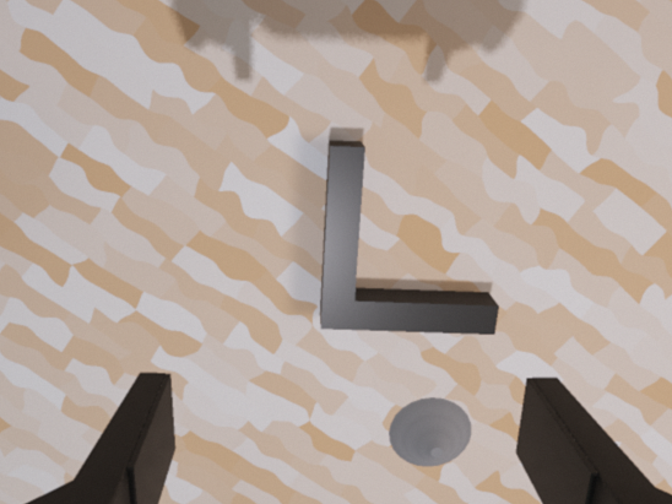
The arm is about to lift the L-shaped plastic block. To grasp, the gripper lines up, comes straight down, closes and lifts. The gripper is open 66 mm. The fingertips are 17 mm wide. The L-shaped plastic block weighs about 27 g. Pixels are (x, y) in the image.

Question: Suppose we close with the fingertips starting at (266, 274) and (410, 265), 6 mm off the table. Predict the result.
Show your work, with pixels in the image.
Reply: Way in: clear.
The fingers overlap it by 8 mm from their tips.
Width at the pads: 15 mm
Once gripped, the pads press on it head-on.
Weight: about 27 g
Center of mass: (376, 269), 17 mm horizontally from the middle of where it's gripped
The pads can hold that.
Answer: It's held firmly, and lifts cleanly.
